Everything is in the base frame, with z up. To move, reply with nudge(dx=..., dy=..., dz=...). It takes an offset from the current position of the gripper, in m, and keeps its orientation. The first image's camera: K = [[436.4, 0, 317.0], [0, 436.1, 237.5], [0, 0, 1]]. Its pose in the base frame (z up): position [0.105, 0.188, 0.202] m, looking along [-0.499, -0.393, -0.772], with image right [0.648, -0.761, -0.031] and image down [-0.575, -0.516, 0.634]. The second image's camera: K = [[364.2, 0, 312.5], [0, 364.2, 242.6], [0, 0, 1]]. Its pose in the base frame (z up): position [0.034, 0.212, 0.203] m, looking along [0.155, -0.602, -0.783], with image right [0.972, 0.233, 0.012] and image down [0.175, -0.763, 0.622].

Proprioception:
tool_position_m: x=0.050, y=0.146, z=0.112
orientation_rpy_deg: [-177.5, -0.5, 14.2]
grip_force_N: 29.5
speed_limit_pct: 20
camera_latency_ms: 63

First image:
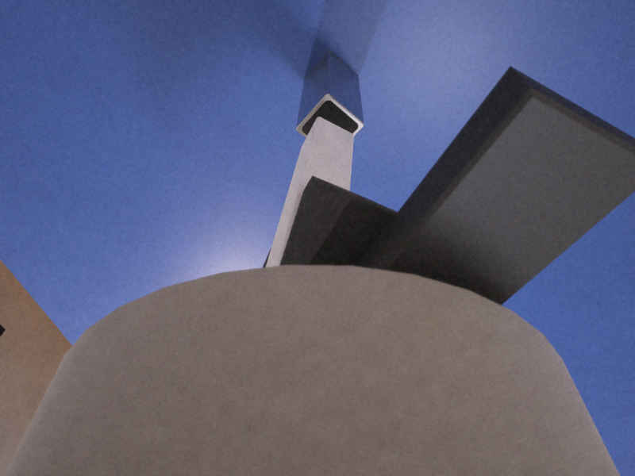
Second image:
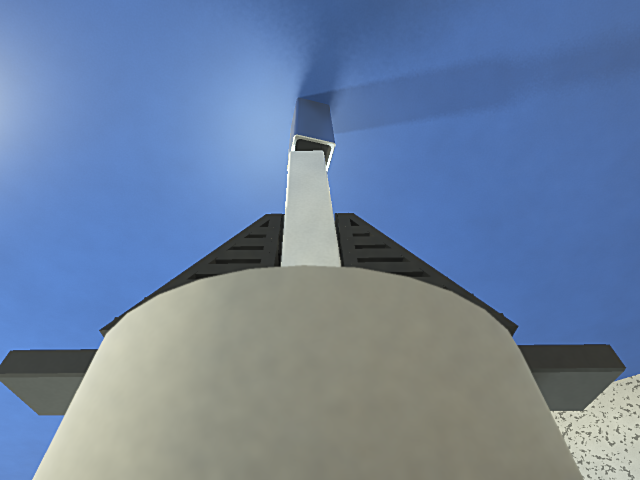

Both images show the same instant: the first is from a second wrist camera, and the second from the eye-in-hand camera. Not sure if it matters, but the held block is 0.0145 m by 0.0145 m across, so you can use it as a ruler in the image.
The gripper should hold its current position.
nudge(dx=0.000, dy=0.000, dz=0.000)

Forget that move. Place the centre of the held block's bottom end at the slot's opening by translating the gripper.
nudge(dx=0.002, dy=0.000, dz=-0.008)

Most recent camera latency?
63 ms
